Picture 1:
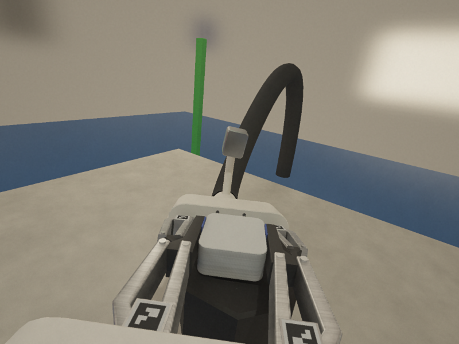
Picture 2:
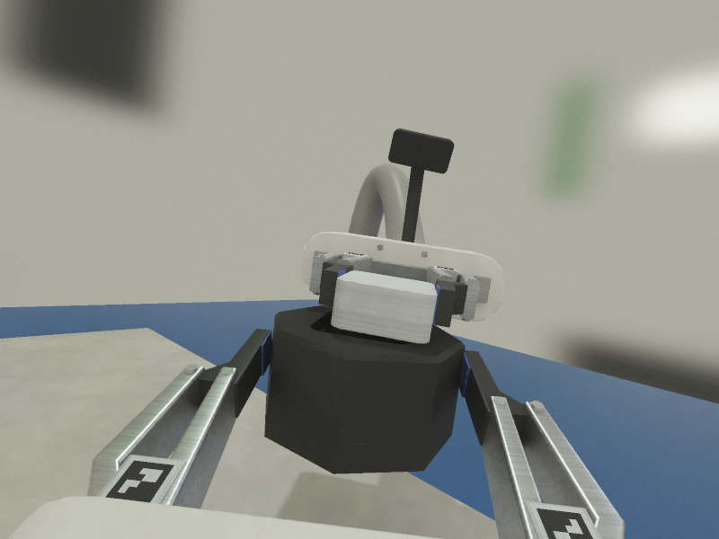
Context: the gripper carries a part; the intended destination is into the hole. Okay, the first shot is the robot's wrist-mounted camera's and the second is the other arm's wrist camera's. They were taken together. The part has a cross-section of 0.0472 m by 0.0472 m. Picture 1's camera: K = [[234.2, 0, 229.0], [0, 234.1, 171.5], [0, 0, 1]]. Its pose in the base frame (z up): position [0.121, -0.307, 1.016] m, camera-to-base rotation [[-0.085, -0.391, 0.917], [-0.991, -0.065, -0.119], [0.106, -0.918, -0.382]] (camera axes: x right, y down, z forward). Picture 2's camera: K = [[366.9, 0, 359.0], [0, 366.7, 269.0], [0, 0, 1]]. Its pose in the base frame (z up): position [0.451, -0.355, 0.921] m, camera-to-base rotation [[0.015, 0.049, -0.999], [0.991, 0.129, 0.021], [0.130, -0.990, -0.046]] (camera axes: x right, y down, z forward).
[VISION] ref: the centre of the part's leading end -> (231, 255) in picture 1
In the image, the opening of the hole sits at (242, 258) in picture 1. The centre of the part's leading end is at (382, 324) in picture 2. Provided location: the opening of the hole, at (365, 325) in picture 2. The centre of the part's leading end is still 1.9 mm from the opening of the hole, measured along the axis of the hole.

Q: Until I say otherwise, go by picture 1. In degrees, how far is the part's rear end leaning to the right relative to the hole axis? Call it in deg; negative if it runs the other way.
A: -1.4
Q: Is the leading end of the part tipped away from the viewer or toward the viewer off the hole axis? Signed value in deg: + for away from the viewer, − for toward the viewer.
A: -0.9
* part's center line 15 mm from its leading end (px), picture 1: (233, 239)
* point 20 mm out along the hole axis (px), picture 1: (245, 237)
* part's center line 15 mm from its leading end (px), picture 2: (387, 296)
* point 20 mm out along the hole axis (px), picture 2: (370, 287)
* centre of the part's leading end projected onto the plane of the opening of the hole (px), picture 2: (382, 328)
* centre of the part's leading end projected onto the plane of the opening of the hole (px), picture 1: (231, 257)
